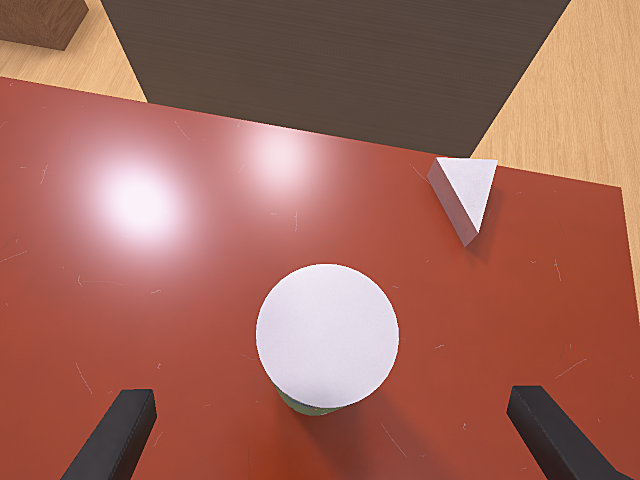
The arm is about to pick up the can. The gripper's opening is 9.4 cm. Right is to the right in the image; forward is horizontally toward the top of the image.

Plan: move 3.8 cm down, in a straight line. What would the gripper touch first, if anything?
Nothing

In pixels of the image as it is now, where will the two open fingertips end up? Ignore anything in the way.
[189, 409] and [459, 405]
